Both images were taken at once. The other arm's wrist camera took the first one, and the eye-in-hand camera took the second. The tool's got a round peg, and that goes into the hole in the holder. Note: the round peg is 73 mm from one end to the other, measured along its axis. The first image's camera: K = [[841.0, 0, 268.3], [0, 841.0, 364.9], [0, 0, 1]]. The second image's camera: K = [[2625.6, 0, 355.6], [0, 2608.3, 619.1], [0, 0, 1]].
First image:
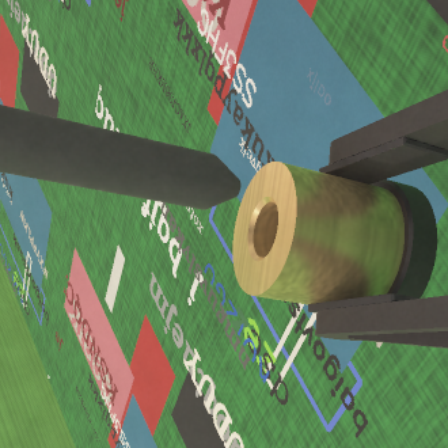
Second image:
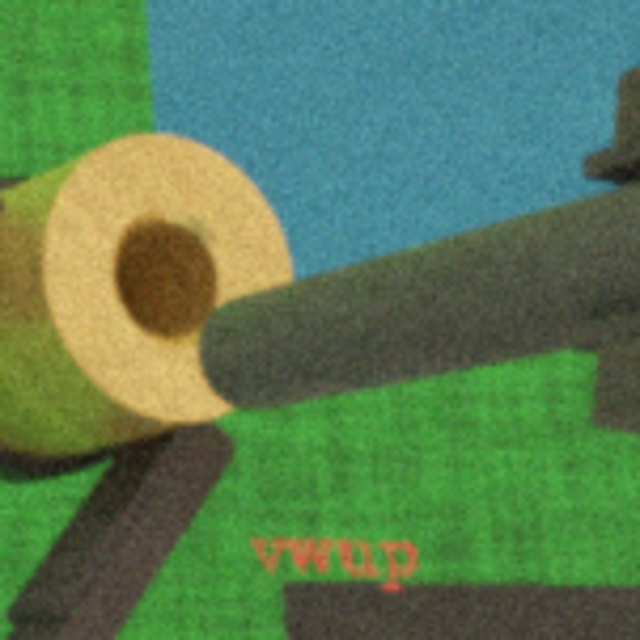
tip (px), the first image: (235, 187)
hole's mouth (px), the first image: (262, 228)
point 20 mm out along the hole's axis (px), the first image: (145, 204)
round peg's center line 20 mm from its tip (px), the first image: (111, 161)
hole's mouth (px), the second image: (172, 277)
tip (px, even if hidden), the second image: (219, 360)
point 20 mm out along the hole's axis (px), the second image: (325, 222)
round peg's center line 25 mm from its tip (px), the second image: (392, 319)
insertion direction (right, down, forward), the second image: [-0.58, 0.08, 0.81]
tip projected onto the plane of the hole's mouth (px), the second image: (156, 380)
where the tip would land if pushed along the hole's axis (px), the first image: (286, 199)
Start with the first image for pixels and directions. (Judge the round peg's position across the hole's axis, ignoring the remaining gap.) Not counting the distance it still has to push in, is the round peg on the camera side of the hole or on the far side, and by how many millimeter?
On the camera side, 6 mm.
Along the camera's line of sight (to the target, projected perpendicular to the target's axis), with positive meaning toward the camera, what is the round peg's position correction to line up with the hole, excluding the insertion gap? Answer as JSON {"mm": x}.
{"mm": -6}
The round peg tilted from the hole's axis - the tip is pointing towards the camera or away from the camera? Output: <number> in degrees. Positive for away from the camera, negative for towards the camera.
8
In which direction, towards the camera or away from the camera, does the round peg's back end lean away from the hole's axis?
towards
